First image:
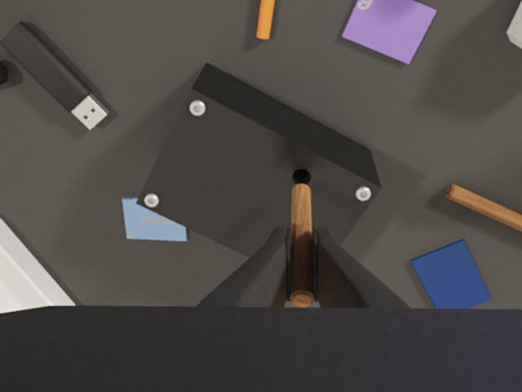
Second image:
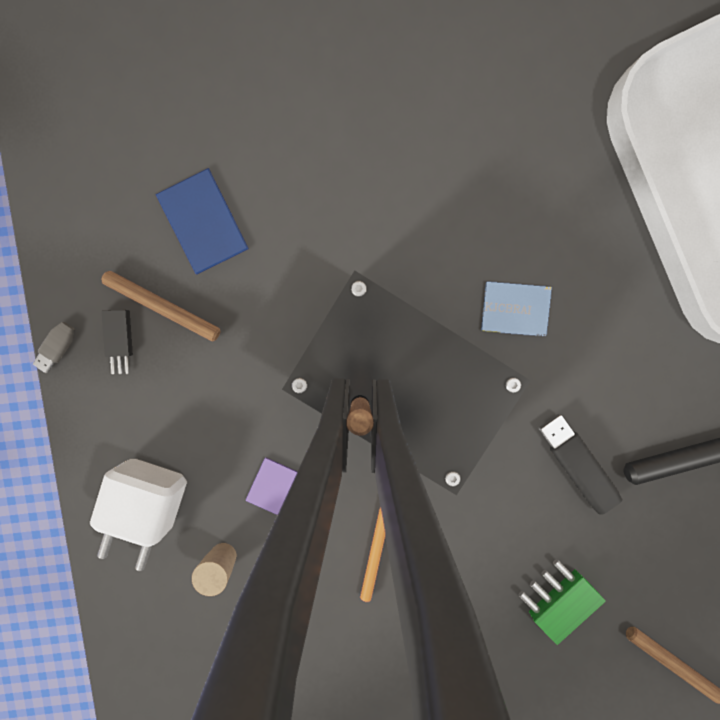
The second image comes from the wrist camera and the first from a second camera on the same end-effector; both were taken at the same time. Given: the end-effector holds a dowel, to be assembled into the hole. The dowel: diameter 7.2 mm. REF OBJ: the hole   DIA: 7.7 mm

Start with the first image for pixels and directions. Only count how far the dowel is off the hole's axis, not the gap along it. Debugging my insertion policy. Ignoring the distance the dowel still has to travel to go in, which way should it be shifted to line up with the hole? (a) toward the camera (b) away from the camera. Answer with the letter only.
a
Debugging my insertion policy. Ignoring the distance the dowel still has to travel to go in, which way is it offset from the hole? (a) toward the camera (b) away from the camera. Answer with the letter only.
b
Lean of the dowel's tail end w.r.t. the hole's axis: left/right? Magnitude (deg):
0°
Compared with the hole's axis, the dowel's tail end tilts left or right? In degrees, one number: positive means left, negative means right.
0
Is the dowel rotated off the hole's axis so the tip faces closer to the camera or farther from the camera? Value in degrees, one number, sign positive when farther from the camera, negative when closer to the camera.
-6
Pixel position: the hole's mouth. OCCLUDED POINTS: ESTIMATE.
[301, 177]
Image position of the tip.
[301, 190]
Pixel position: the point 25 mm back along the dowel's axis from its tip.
[301, 229]
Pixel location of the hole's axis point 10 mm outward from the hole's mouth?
[301, 188]
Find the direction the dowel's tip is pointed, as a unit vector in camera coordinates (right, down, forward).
[0.06, -0.55, 0.83]
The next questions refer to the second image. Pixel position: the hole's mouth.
[359, 404]
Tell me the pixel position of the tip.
[360, 406]
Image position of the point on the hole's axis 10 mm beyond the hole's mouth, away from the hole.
[359, 408]
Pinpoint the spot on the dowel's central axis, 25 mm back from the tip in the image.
[360, 411]
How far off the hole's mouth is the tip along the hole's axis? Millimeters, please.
10.0 mm
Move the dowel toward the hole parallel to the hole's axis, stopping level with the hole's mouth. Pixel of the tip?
[360, 402]
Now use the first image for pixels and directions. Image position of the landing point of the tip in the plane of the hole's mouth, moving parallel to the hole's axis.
[301, 179]
